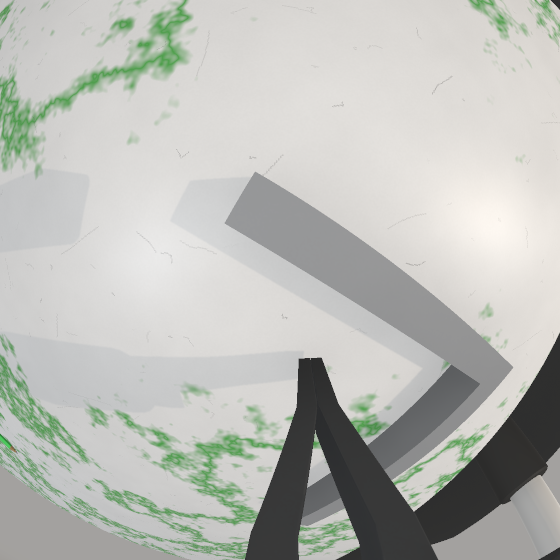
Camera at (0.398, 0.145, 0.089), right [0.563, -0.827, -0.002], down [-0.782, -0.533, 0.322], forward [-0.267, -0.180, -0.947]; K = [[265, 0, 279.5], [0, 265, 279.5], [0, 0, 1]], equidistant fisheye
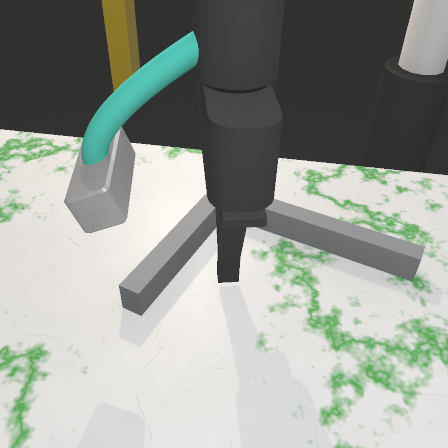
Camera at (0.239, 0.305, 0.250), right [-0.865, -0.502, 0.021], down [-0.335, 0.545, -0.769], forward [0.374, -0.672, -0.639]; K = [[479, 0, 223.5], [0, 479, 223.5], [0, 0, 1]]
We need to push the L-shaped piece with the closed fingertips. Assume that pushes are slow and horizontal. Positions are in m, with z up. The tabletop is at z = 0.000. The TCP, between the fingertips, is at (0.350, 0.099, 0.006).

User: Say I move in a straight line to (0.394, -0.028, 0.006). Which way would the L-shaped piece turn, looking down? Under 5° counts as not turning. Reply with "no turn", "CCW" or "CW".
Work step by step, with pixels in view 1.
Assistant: The push goes from (309, 372) to (507, 392).
In view 1, it goes mostly right.
The center of mass is at (390, 414). Projected to the push's height, it's at (387, 407).
The push's line passes above the center of mass.
Pushing right, above the center of mass, turns it clockwise.
Answer: CW
